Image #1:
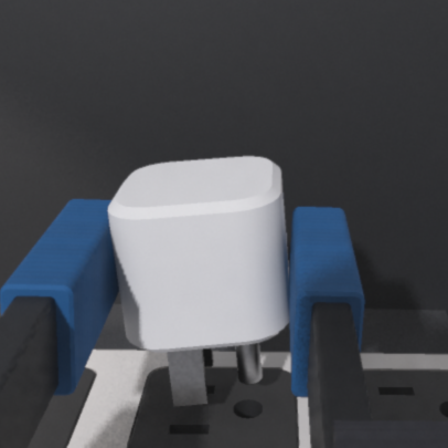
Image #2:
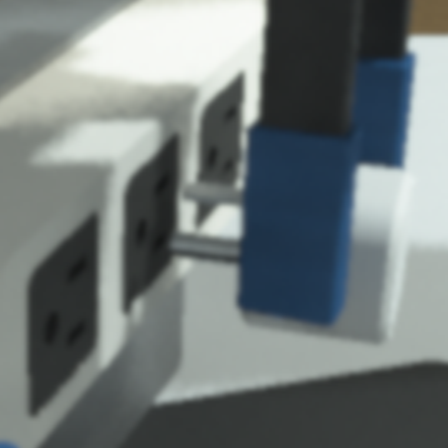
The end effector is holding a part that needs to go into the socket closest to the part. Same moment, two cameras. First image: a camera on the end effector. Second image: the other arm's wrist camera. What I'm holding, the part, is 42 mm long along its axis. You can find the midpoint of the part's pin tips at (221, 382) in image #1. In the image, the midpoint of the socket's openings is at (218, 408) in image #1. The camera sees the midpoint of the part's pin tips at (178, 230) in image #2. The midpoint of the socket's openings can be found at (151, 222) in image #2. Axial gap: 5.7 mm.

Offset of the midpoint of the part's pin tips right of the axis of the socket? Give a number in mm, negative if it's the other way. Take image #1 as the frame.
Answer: 0
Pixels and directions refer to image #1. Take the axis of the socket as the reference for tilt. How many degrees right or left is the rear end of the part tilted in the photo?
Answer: 7.0° left.
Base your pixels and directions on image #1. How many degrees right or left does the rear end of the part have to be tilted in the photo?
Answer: 7.0° right.
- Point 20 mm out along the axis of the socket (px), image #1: (221, 318)
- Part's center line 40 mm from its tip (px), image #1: (199, 192)
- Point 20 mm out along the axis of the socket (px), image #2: (249, 239)
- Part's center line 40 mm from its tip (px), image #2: (387, 256)
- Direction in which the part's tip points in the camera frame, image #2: [-0.93, -0.14, 0.34]
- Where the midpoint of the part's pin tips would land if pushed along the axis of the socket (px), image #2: (151, 225)
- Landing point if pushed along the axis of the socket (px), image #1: (220, 407)
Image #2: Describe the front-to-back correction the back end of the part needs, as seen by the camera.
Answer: Leaning toward the camera
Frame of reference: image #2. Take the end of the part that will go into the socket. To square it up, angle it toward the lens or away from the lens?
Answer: Away from the lens
